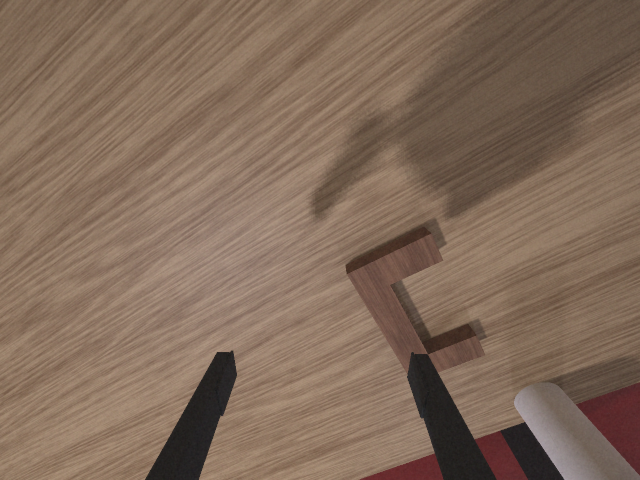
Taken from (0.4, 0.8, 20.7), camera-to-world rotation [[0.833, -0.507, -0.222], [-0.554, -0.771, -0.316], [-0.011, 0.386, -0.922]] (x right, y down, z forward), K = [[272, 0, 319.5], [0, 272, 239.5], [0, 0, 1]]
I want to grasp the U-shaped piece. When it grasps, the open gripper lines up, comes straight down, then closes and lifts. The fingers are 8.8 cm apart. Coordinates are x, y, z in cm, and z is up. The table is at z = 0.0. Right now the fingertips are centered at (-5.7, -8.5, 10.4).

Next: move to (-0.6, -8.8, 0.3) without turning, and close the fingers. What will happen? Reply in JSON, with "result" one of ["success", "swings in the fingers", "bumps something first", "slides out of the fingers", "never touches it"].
{"result": "bumps something first"}
